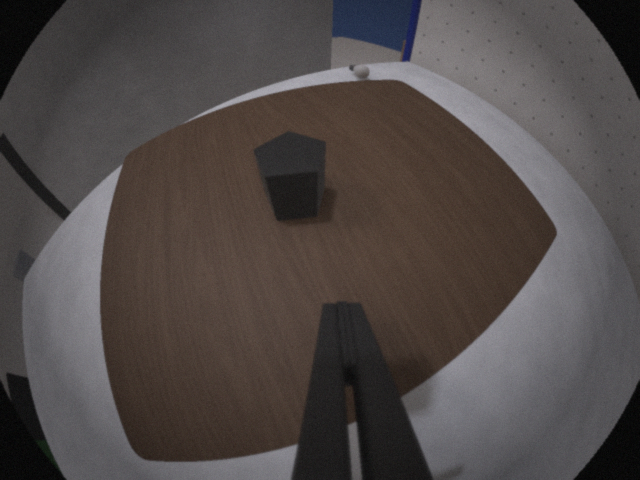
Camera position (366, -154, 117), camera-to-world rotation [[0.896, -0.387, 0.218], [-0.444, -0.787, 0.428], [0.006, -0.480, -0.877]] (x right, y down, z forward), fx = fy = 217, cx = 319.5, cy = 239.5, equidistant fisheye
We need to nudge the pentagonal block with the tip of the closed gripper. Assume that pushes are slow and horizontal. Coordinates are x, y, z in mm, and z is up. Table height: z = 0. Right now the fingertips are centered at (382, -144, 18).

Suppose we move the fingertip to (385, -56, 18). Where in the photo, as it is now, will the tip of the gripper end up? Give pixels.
(276, 181)

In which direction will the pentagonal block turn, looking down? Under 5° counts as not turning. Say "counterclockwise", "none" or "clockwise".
clockwise

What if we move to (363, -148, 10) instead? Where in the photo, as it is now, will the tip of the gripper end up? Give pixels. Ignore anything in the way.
(306, 340)

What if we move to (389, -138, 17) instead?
(345, 297)

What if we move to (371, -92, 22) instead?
(273, 228)
